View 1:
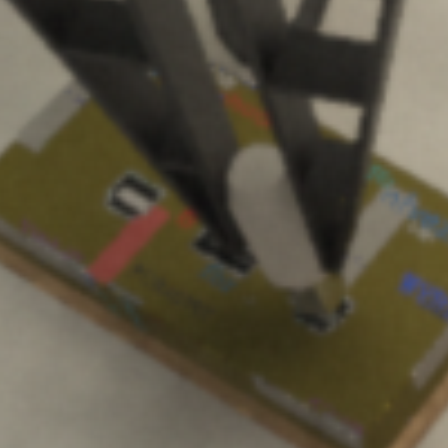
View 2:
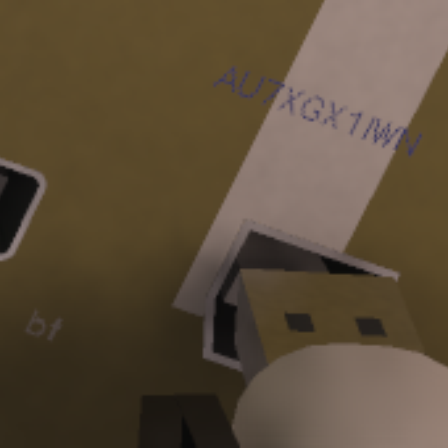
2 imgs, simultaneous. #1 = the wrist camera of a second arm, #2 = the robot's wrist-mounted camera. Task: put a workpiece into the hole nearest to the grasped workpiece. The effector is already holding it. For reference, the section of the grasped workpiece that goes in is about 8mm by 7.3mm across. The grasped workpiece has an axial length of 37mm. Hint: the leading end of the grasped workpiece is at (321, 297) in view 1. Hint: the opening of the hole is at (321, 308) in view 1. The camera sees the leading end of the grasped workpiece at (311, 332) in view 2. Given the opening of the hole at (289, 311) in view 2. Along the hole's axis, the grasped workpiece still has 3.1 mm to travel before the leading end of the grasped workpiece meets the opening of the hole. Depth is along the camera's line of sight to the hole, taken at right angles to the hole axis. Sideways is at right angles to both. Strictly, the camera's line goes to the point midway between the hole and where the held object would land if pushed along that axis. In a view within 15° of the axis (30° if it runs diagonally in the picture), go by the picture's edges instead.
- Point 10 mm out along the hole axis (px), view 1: (311, 280)
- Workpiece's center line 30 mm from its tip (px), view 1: (270, 195)
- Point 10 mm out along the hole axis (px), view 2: (344, 419)
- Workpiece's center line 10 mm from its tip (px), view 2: (345, 435)
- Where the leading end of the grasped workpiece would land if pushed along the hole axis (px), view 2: (294, 301)
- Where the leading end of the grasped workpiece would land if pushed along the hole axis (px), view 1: (324, 306)
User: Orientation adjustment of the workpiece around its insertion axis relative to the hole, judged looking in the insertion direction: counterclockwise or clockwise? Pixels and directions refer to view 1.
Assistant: clockwise
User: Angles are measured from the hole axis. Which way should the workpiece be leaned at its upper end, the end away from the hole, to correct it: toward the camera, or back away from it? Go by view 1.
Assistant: Toward the camera
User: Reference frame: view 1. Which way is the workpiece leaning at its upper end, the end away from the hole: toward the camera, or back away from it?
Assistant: Back away from it
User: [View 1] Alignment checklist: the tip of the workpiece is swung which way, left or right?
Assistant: right
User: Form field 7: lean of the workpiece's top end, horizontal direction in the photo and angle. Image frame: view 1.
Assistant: Left, 4.0°
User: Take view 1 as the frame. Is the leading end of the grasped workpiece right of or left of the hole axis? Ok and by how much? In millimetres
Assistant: Right, 0.6 mm
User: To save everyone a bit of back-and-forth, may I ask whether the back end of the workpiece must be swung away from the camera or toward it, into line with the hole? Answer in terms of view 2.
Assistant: Away
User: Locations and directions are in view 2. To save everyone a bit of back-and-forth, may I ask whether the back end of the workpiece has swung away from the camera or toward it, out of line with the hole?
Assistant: Toward
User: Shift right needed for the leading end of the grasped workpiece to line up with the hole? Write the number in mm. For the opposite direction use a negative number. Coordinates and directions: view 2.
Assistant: -0.5
